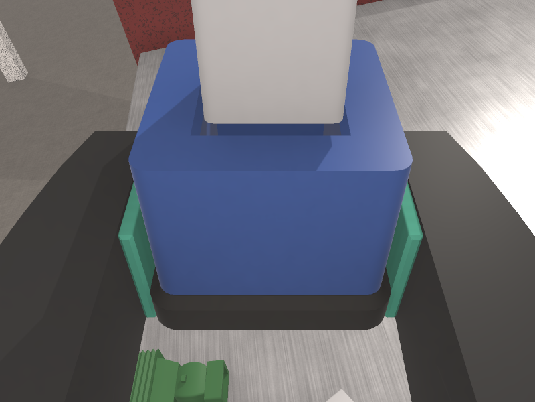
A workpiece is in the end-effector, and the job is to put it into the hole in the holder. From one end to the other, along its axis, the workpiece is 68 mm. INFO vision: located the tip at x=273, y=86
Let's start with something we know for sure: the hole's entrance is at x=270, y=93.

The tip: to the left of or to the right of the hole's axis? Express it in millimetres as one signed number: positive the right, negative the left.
0
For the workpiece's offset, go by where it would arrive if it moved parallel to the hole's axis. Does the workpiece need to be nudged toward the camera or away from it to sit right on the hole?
Away from it
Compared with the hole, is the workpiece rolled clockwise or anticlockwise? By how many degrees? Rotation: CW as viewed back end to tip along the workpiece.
0 degrees
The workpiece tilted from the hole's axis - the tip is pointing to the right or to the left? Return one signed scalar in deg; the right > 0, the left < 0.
0
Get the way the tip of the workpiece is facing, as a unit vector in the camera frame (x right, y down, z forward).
[0.00, 0.73, 0.69]
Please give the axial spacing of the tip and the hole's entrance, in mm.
2
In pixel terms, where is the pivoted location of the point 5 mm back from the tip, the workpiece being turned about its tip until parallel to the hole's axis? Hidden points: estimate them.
x=273, y=46
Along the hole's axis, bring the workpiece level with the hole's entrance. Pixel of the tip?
x=273, y=99
